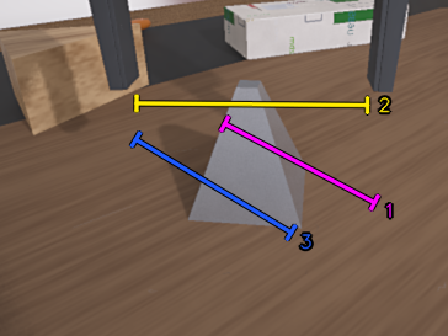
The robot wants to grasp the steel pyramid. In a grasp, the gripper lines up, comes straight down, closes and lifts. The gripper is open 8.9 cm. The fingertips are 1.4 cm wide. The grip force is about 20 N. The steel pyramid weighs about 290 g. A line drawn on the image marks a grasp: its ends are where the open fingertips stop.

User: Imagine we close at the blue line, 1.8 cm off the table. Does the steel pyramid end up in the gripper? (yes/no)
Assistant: no
